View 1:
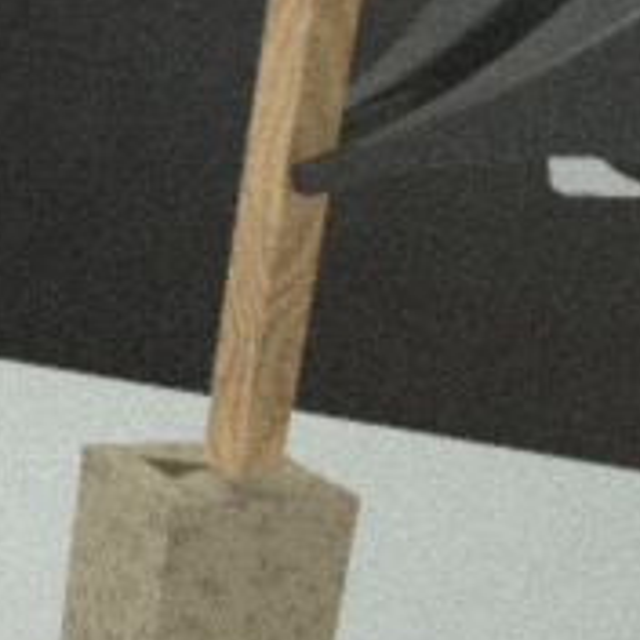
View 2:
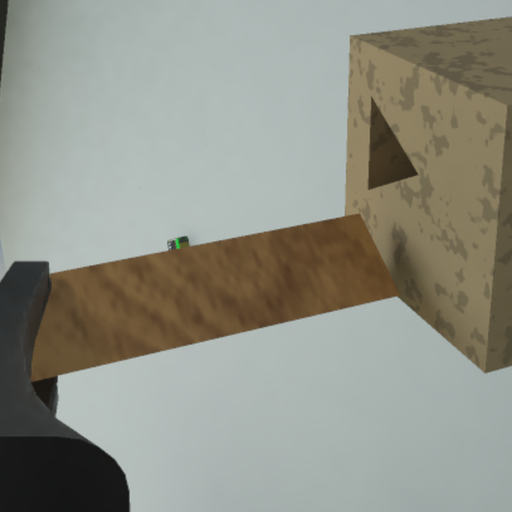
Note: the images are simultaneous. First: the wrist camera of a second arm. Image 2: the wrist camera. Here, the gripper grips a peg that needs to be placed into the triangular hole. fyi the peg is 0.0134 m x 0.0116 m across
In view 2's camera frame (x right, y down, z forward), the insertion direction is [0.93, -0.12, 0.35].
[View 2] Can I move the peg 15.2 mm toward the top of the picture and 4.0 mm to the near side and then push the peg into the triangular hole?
No. Turn the peg 2° counterclockwise, as seen from its rear end. Then make that move, and slide it straight in.
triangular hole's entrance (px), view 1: (174, 466)
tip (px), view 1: (240, 469)
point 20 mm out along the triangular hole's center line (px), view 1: (191, 350)
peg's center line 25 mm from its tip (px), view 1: (264, 316)
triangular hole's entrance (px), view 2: (385, 153)
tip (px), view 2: (371, 267)
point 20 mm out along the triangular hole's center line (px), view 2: (255, 175)
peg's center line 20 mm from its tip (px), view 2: (240, 296)
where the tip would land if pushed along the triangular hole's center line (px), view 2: (394, 262)
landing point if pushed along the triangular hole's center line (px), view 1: (236, 492)
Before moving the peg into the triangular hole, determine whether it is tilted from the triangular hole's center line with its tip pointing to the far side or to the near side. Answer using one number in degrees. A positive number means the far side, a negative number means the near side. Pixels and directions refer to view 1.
0
